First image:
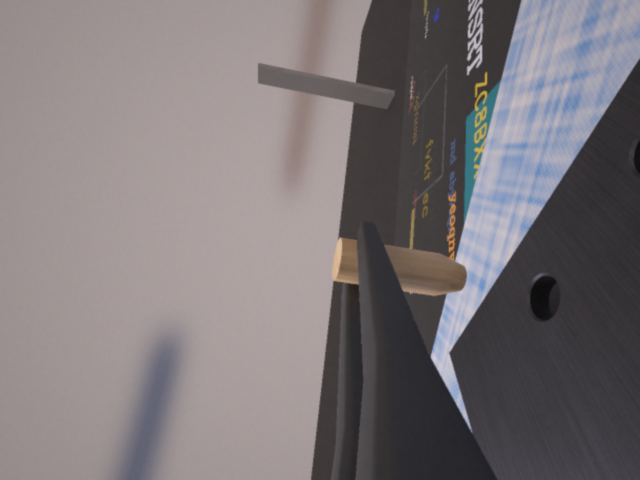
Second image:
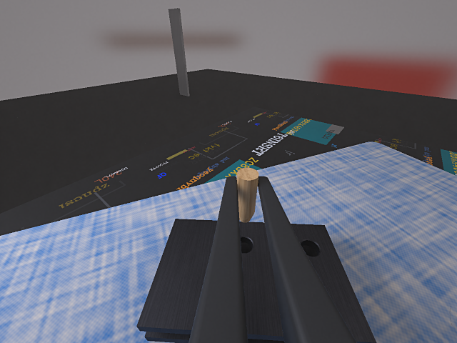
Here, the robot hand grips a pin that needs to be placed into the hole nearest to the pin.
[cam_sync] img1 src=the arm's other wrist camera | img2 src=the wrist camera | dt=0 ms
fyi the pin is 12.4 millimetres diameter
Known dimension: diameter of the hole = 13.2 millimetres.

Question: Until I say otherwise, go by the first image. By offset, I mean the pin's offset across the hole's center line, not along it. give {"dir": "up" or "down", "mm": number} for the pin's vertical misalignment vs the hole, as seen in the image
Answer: {"dir": "up", "mm": 1.9}
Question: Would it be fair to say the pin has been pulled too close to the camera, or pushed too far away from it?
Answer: pushed
